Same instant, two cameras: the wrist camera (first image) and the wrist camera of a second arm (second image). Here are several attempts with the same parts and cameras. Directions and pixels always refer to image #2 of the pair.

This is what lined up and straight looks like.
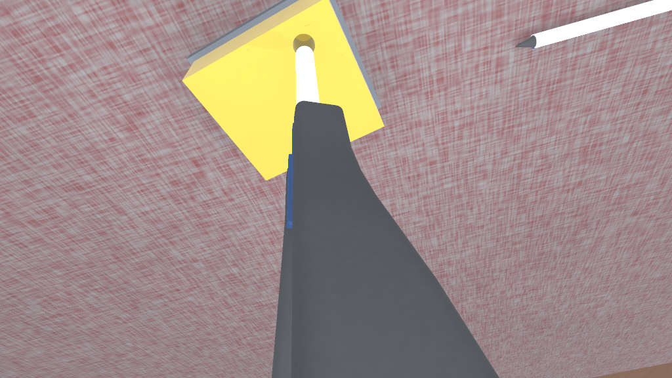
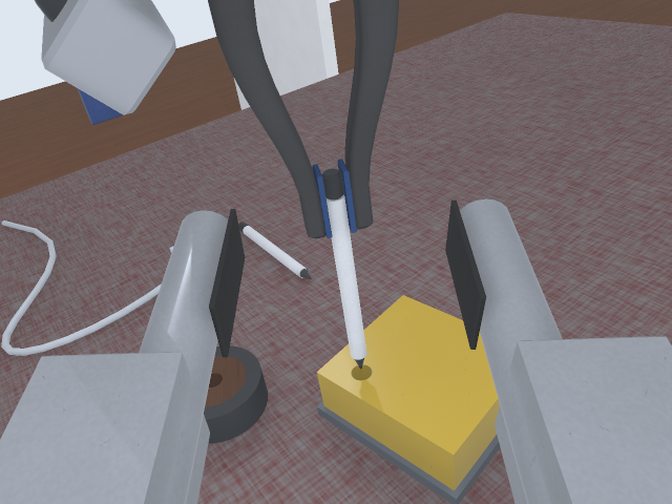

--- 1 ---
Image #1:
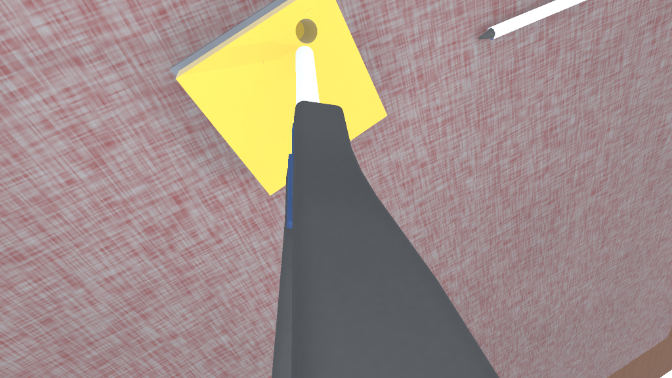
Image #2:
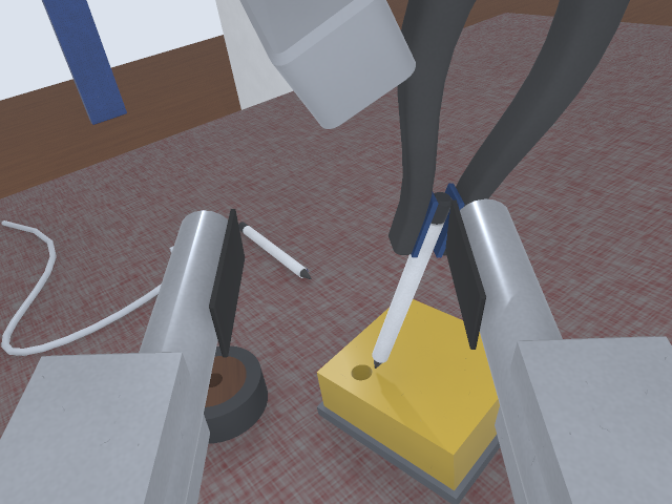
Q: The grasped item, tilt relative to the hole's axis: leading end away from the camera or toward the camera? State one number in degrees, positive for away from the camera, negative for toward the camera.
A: 10
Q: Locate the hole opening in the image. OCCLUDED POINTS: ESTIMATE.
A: [361, 372]
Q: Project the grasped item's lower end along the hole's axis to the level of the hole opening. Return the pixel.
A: [375, 370]
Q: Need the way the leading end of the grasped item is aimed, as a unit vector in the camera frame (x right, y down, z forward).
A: [-0.17, 0.72, 0.68]

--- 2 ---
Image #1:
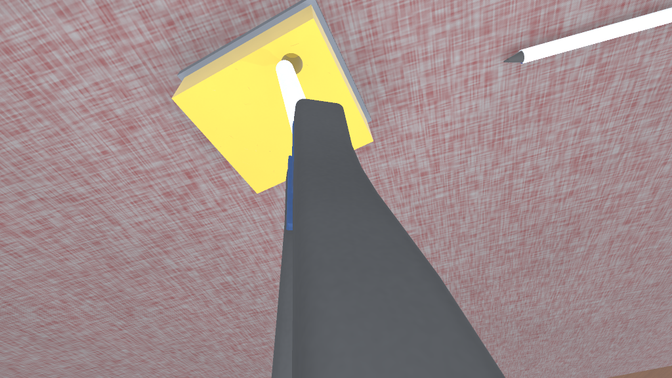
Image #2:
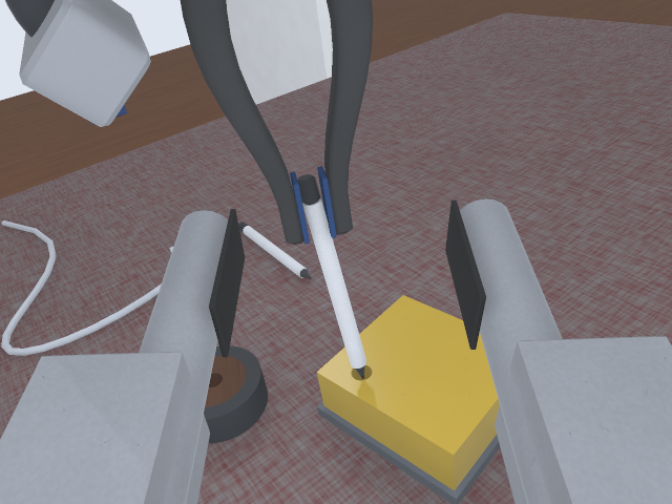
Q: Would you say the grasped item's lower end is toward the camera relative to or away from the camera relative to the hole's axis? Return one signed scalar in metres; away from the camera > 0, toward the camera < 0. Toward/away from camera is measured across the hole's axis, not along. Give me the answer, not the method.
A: -0.0041
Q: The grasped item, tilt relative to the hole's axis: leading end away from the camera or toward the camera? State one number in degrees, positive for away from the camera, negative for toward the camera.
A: -6
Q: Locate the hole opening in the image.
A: [361, 372]
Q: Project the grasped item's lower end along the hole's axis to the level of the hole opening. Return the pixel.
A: [363, 378]
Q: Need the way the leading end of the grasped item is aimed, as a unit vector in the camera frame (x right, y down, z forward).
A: [0.25, 0.85, 0.46]

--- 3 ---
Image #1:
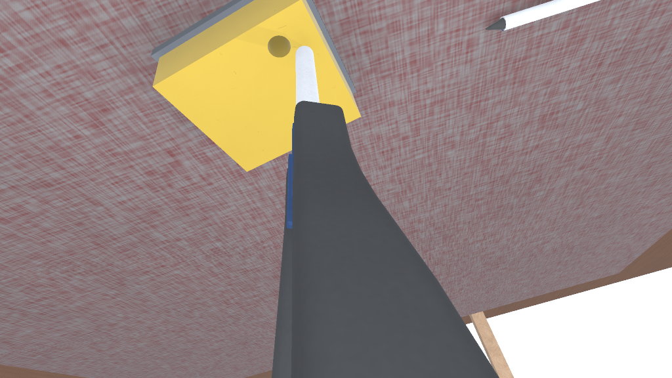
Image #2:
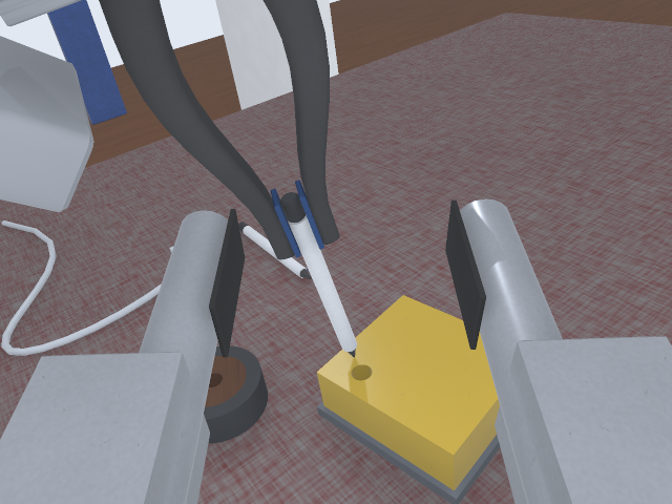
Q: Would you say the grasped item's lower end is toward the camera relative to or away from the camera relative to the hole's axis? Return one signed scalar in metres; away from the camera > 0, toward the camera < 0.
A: 0.0104
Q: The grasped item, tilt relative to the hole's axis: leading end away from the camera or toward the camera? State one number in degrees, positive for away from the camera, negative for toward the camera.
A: 9
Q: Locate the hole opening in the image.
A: [361, 372]
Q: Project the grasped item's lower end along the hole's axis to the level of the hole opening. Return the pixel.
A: [354, 357]
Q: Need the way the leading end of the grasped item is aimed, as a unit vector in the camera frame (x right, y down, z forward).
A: [0.27, 0.69, 0.67]

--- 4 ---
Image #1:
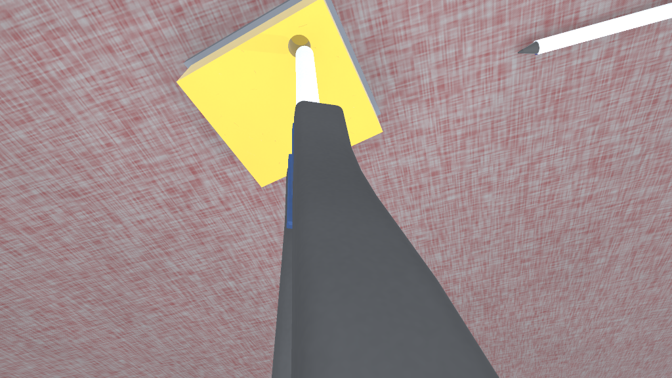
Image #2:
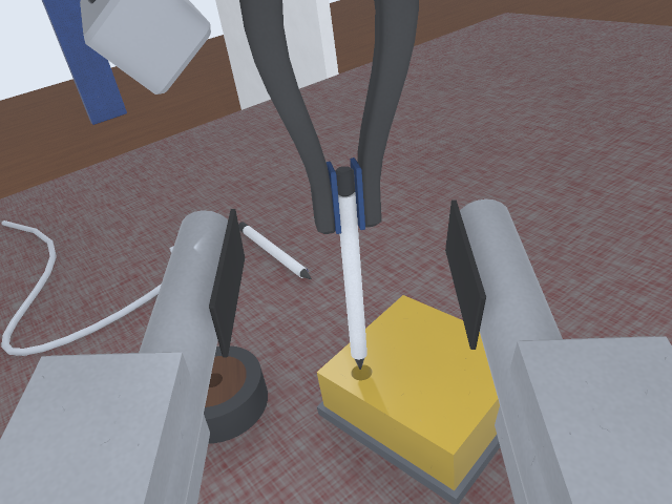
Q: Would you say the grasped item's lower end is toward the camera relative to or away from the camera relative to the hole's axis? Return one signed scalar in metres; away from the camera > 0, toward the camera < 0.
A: 0.0020
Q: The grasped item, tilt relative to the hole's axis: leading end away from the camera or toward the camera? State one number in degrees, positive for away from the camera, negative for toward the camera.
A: -2
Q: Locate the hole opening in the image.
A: [361, 372]
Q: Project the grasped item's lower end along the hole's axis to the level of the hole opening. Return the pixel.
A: [360, 369]
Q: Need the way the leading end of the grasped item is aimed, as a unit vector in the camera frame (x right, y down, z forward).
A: [0.09, 0.85, 0.52]

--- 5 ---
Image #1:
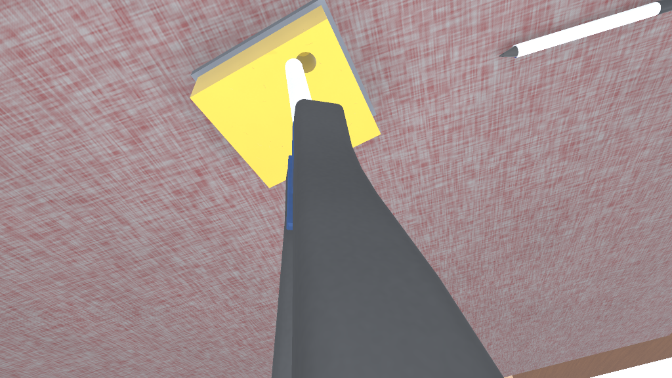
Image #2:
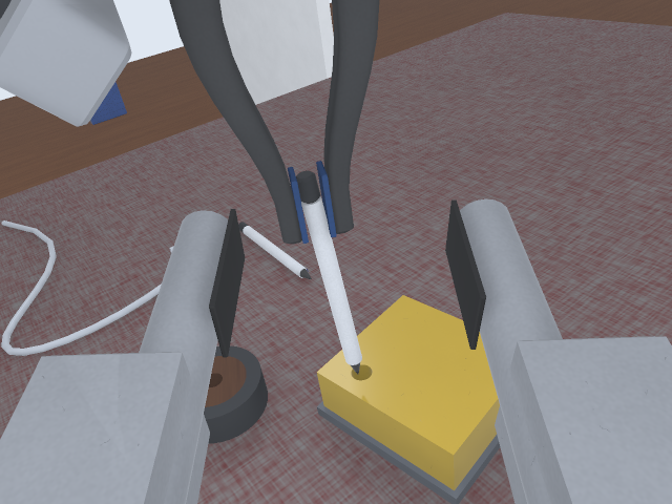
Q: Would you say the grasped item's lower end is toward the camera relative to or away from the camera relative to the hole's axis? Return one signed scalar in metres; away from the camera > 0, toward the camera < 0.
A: -0.0071
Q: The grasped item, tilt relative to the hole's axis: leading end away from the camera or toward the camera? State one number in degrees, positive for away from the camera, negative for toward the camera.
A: 0
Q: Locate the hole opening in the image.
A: [361, 372]
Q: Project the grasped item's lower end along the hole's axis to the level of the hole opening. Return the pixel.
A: [359, 384]
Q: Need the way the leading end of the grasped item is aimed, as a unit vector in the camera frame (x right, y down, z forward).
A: [0.21, 0.80, 0.56]
